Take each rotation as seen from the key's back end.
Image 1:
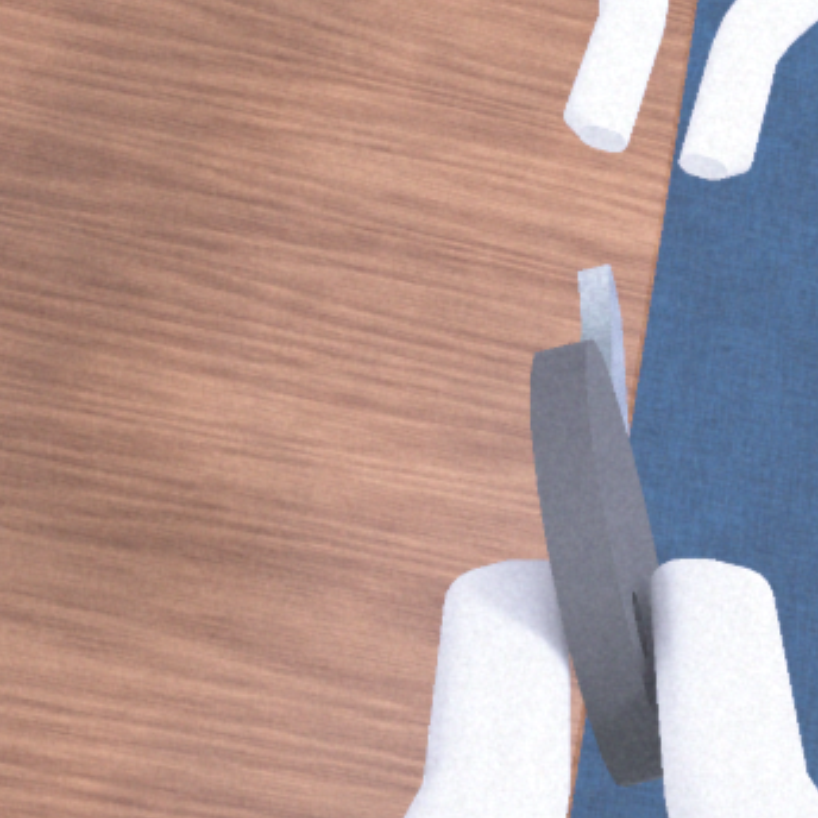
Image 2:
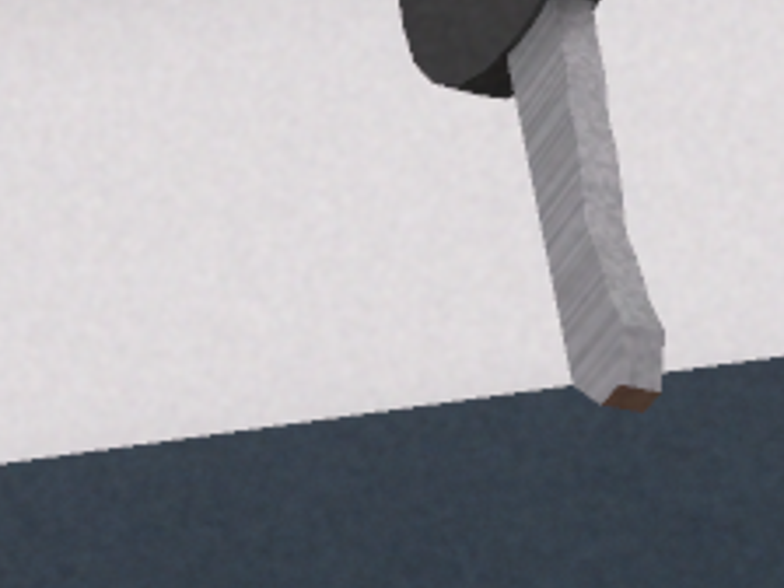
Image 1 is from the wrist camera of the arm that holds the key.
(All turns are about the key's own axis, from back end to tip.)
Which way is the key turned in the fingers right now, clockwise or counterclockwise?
counterclockwise

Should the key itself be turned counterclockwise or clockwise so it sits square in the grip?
clockwise

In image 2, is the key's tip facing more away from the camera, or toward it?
toward
